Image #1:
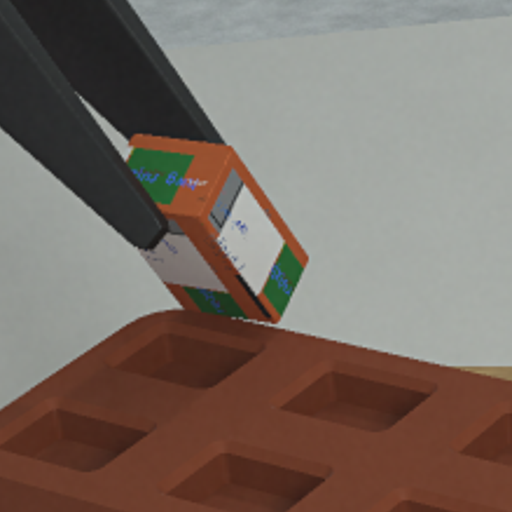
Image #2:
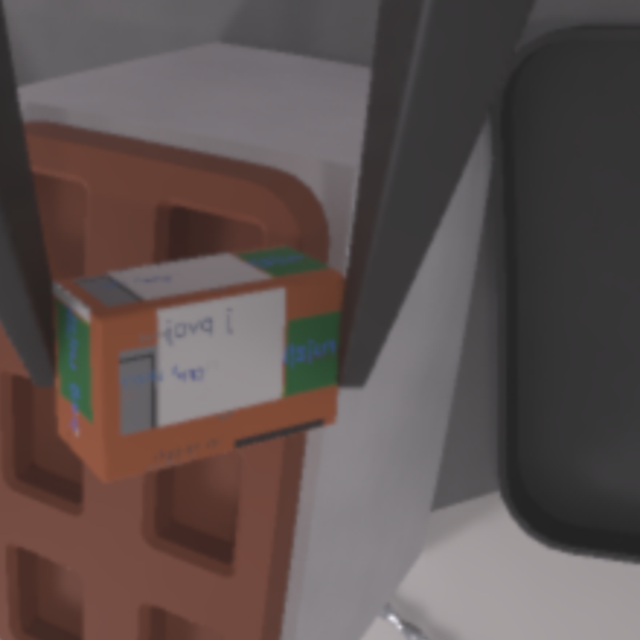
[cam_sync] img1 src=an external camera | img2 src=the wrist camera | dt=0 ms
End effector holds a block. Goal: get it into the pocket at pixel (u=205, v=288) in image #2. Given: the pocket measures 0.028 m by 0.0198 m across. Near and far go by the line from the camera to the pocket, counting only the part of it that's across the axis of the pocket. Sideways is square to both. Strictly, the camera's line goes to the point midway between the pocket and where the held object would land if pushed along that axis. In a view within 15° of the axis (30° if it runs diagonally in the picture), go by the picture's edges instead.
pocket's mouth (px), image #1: (184, 354)
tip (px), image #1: (245, 282)
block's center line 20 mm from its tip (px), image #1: (209, 233)
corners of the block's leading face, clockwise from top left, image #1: (214, 242), (311, 256), (278, 325), (181, 309)
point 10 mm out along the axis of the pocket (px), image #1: (178, 314)
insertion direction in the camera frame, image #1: [0.09, 0.88, 0.46]
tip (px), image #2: (309, 333)
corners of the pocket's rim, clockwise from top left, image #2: (164, 205), (259, 228), (246, 370), (157, 342)
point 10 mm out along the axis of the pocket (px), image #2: (177, 304)
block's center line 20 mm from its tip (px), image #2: (208, 354)
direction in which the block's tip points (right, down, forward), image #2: [0.87, -0.18, 0.46]
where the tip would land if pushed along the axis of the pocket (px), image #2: (325, 321)
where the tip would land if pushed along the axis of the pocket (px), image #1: (249, 308)
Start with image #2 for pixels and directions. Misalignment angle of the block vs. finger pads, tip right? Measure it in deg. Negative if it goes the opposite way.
60
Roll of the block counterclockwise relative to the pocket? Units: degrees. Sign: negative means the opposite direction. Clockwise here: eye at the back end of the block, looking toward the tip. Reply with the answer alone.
4
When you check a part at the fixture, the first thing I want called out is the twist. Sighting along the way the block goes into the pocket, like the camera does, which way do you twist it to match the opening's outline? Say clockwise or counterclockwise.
clockwise
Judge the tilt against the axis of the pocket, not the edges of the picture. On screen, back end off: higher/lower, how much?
Higher, 20°
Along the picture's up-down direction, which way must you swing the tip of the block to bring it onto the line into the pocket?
Upward
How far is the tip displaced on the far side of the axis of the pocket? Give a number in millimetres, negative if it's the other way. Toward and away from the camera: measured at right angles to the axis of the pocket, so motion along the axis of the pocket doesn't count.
-17.6
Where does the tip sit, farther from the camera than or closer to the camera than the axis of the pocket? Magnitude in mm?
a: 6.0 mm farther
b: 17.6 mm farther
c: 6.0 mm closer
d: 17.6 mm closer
d
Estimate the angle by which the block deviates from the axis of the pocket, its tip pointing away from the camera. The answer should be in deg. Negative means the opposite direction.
-24
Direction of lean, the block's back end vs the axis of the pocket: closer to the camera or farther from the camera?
farther
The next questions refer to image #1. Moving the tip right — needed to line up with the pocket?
no
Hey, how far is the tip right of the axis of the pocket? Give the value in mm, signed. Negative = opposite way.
16.3
